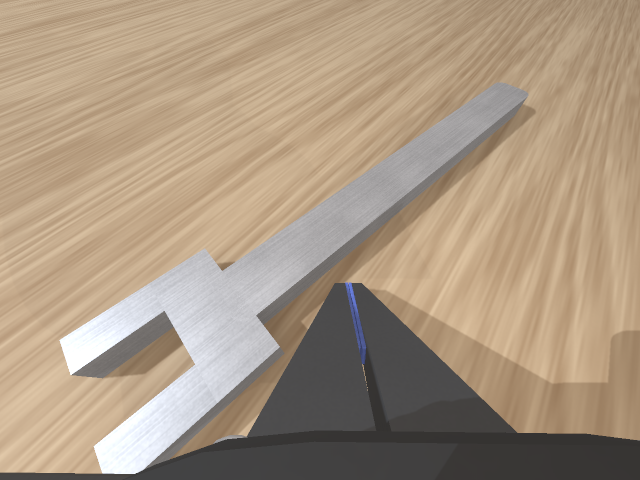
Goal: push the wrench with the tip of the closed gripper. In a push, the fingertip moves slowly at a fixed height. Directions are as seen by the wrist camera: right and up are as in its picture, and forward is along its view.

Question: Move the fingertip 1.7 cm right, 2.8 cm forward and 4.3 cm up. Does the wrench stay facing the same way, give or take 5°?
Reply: Yes

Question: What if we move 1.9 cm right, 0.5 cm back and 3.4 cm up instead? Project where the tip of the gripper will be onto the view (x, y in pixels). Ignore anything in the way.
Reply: [403, 191]

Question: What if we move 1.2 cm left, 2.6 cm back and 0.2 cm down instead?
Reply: [311, 316]

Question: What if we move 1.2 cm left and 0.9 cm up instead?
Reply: [313, 263]
